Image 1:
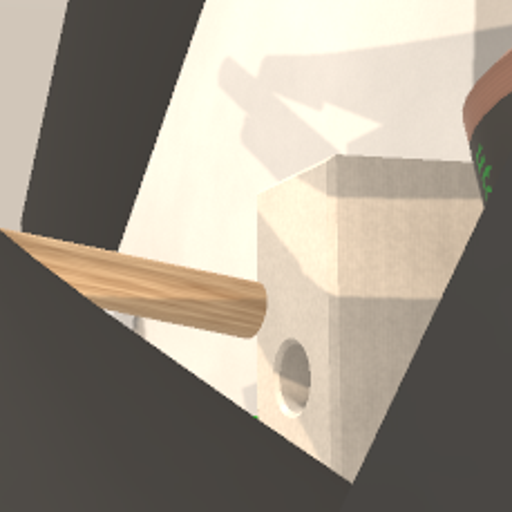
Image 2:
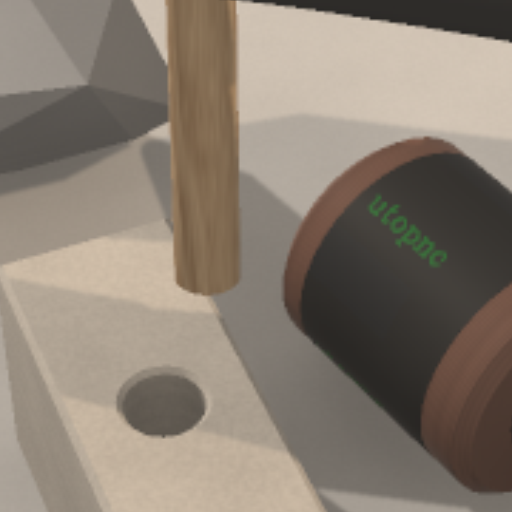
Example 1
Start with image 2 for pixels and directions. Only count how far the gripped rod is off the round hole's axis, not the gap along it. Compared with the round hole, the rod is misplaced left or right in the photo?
Right

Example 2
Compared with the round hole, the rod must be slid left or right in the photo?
Left

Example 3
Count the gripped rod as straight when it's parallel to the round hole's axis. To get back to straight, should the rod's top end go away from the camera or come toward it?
Toward

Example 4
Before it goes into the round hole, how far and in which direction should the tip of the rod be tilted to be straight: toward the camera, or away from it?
9° away from the camera

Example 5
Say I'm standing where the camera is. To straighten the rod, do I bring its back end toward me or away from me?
Toward

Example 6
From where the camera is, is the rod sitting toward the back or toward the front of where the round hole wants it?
back

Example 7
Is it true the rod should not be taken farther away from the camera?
Yes

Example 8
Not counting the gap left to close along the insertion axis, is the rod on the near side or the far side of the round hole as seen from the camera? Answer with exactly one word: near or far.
far
